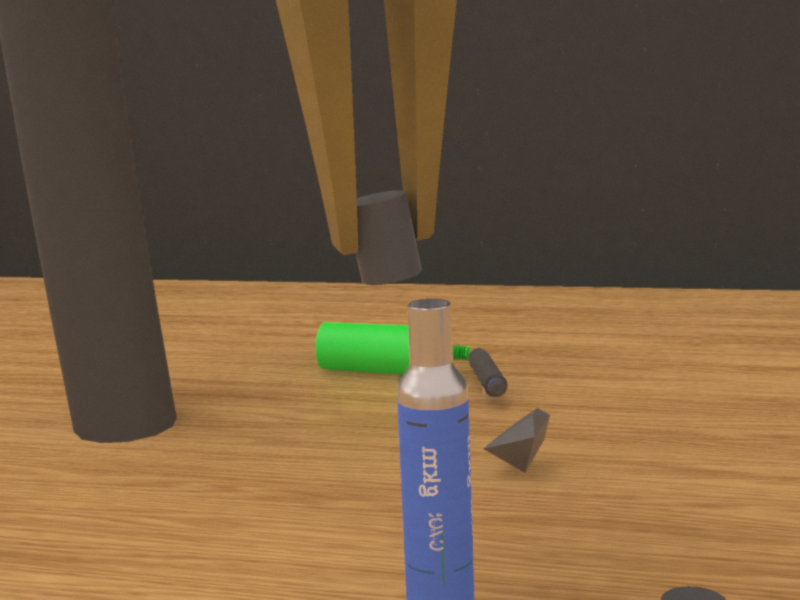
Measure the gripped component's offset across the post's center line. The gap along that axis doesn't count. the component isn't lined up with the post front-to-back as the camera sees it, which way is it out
back, away from the camera

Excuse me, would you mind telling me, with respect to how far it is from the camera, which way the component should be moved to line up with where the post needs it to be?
Nearer the camera

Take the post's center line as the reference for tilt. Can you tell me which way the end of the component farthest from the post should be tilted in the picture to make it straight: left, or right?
Right

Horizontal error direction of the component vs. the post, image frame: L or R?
L

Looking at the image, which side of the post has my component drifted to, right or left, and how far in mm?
Left, 10 mm

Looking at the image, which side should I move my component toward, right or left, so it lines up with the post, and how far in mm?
Right, 10 mm
